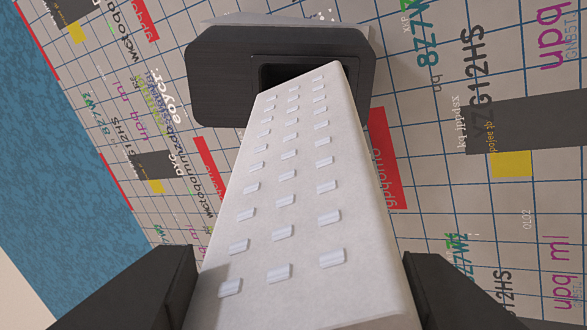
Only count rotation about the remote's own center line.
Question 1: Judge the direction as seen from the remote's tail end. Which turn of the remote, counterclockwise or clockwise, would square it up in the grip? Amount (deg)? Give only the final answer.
clockwise, 25°
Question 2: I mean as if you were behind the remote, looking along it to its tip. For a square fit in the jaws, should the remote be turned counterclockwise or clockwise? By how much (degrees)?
clockwise, 25°
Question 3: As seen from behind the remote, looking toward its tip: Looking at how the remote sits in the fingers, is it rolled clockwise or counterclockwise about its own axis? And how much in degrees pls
counterclockwise, 25°
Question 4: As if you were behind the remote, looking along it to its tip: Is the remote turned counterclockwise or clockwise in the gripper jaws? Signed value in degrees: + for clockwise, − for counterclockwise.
-25
